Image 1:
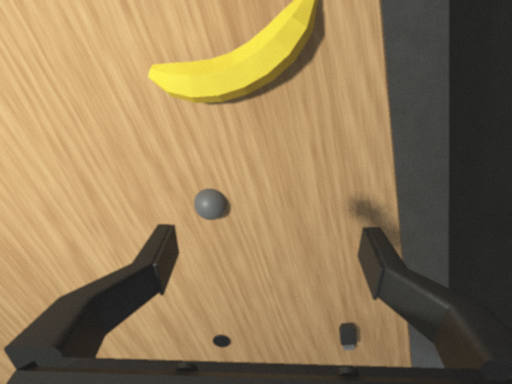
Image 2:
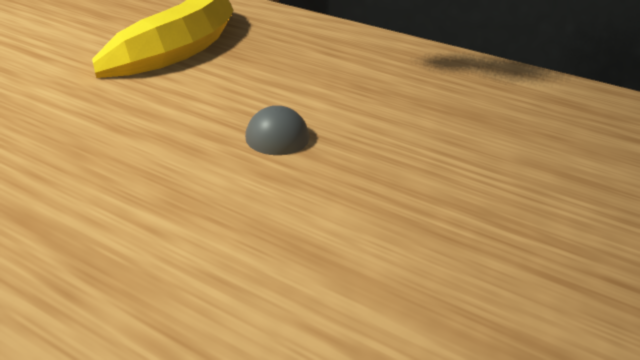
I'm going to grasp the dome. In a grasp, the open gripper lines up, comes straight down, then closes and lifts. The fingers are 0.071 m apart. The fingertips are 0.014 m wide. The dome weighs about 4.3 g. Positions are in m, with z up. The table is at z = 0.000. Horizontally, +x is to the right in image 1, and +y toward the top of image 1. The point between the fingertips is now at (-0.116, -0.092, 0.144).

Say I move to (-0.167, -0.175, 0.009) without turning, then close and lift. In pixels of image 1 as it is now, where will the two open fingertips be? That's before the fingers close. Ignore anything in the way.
(170, 219) and (249, 220)

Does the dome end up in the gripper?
No
